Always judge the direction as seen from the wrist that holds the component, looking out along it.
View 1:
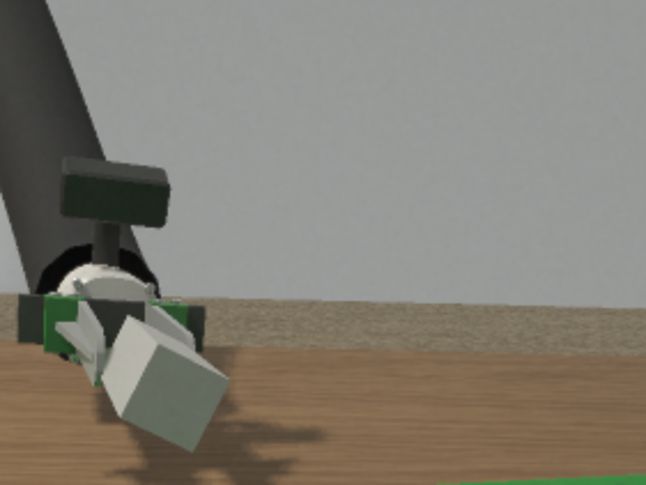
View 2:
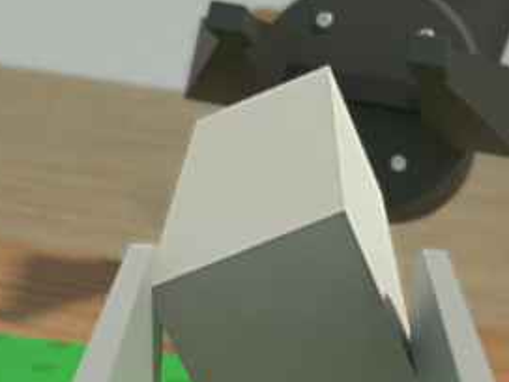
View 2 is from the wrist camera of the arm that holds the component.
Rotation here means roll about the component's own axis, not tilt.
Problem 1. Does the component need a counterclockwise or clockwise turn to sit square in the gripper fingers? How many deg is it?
Clockwise, 24.0°

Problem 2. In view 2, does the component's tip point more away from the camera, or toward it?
Away
